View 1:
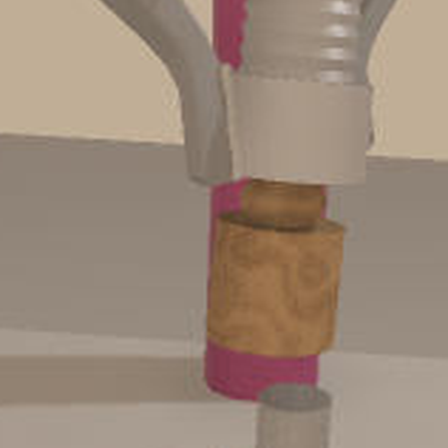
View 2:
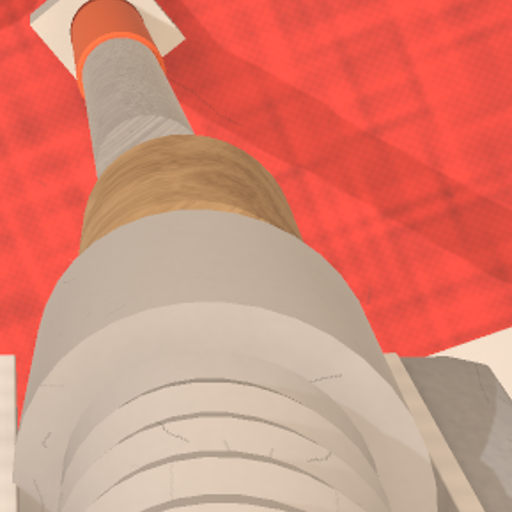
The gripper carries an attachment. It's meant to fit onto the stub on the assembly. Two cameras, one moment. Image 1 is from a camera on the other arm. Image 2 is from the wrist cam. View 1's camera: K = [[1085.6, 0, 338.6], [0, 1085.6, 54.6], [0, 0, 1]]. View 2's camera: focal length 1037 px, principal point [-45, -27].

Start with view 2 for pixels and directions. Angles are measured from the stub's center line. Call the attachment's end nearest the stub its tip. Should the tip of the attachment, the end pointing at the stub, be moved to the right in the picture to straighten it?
No

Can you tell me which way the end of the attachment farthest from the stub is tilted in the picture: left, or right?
Left

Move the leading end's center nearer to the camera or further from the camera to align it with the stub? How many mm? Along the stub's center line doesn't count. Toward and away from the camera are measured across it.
5.4 mm nearer
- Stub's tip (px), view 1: [294, 397]
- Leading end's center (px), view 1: [269, 338]
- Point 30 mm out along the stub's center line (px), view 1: [302, 250]
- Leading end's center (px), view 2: [186, 233]
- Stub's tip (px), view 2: [150, 168]
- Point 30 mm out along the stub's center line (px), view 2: [178, 256]
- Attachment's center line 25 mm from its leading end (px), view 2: [197, 327]
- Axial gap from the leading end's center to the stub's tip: 11.7 mm
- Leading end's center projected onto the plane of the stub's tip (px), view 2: [175, 201]
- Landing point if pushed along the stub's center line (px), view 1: [266, 395]

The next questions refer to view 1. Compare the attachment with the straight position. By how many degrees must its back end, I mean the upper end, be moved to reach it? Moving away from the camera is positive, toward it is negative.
-4°

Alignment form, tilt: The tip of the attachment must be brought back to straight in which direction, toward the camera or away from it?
The tip must be brought back 4° away from the camera.
